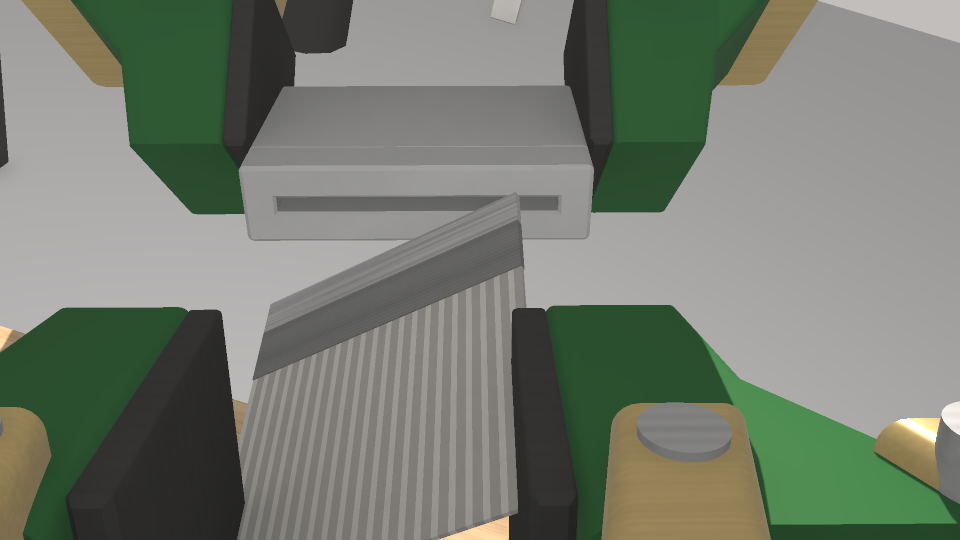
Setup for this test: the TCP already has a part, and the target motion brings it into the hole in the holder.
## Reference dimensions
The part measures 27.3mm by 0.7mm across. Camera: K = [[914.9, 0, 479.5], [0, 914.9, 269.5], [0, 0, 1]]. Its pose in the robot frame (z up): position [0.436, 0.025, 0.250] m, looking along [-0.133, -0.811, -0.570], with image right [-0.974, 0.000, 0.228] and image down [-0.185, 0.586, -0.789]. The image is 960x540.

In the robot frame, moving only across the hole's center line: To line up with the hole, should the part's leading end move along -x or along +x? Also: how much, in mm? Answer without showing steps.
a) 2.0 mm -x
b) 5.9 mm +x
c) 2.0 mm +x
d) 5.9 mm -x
a
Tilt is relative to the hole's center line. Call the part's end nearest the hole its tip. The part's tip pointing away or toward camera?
toward
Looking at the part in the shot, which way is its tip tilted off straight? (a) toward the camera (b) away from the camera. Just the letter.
a
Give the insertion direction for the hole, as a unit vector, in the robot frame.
[-0.01, -1.00, -0.10]
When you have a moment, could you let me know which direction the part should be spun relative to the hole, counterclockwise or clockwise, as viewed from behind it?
Clockwise
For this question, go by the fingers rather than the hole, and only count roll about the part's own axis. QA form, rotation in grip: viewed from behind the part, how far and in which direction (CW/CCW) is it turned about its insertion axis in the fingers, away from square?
29° CCW
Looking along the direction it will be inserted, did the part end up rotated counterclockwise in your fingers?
Yes
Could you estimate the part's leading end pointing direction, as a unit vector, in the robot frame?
[0.03, -1.00, 0.08]
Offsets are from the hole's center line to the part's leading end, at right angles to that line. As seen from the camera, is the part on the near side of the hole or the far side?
far
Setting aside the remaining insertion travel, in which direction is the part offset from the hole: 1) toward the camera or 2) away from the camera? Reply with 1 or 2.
2
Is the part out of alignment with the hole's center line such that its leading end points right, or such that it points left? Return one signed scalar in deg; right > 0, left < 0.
-2
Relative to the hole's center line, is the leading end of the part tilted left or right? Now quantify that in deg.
left, 2°
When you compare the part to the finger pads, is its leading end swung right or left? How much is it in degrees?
0°
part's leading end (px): (389, 253)
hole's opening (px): (417, 205)
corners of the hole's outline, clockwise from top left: (275, 198), (558, 197), (558, 211), (277, 213)
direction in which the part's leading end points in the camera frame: [-0.01, -0.65, 0.76]
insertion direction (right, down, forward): [-0.01, -0.50, 0.86]
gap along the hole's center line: 7.2 mm
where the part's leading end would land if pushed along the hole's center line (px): (394, 218)
